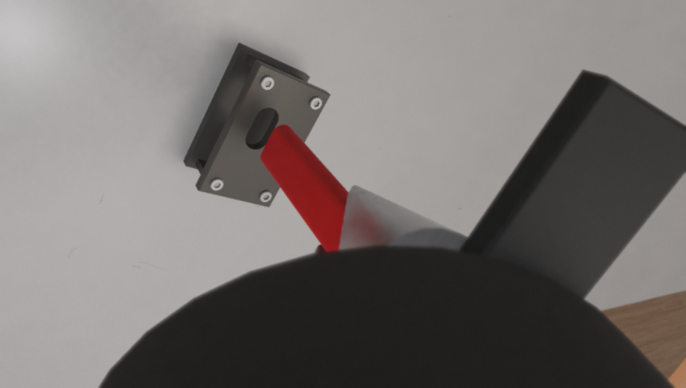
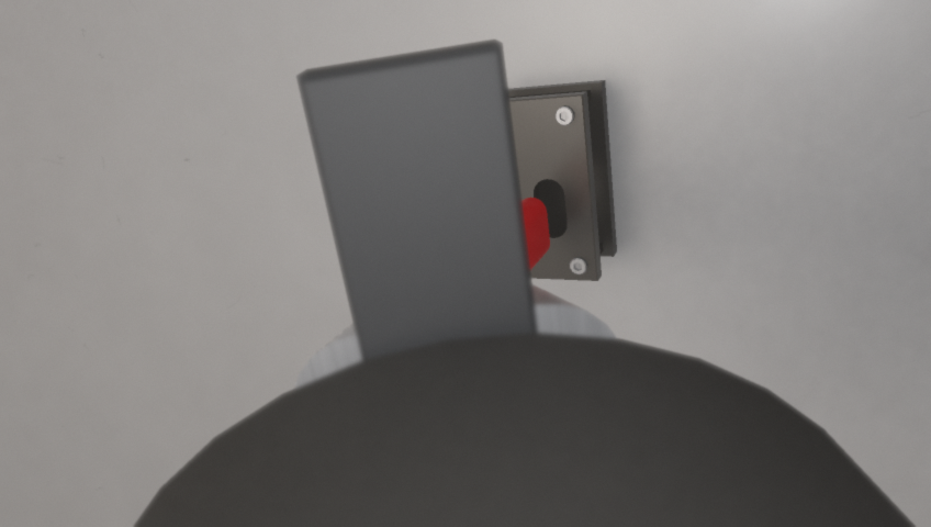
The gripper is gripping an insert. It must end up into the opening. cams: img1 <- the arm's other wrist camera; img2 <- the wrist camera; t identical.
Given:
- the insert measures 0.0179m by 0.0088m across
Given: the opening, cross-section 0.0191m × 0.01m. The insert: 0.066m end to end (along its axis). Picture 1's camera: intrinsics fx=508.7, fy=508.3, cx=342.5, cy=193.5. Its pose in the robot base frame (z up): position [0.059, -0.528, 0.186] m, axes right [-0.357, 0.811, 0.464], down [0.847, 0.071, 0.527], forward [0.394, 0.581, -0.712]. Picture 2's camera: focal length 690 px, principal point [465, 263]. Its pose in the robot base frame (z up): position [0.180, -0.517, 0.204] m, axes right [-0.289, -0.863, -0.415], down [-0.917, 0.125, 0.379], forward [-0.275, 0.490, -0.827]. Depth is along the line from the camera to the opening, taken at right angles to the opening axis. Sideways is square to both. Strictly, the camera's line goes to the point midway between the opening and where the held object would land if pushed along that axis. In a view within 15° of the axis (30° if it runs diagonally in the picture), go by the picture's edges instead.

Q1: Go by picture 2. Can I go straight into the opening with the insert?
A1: Yes. It's lined up and straight, so slide it straight in.
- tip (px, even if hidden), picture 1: [275, 144]
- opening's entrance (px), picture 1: [262, 129]
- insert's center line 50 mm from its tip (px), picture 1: [334, 217]
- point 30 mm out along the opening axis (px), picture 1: [291, 165]
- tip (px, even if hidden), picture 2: [535, 225]
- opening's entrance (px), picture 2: [550, 209]
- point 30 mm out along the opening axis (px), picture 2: [515, 243]
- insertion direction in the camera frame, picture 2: [0.42, -0.38, 0.83]
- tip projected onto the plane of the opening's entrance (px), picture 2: [550, 210]
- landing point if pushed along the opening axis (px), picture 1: [262, 128]
